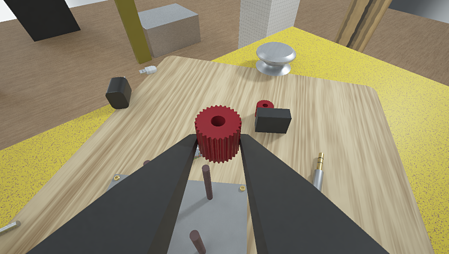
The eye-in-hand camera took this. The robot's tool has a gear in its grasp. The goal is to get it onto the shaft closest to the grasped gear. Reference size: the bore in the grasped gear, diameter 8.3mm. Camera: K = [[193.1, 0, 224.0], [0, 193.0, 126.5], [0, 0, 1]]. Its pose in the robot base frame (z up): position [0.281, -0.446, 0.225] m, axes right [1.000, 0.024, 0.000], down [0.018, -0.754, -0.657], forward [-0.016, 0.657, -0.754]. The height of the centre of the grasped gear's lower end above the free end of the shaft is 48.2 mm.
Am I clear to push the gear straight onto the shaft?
Not yet. Shift the gear 11.5 mm to the left and 12.1 mm away from the viewer. Then guide it straight on.

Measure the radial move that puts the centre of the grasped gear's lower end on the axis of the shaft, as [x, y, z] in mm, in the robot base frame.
[-13.2, 10.2, 0.0]

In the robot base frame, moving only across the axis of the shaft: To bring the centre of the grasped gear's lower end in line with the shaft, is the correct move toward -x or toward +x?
-x

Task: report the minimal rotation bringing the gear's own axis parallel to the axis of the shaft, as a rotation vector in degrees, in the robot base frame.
[0, 0, 0]
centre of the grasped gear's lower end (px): (219, 145)
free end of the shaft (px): (205, 167)
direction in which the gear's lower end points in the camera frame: [0.00, 0.66, 0.75]
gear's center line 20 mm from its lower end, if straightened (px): (218, 125)
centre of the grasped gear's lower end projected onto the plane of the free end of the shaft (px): (220, 179)
